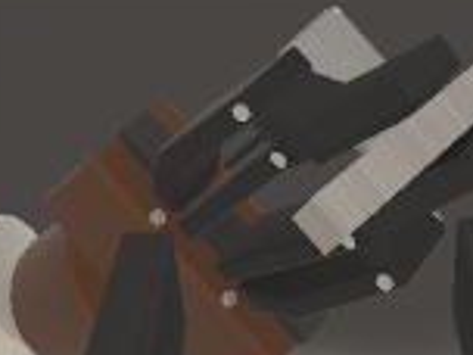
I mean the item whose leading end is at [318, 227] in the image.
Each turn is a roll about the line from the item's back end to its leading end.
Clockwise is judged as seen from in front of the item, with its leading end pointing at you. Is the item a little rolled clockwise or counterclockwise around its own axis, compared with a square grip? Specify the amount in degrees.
Counterclockwise, 12°
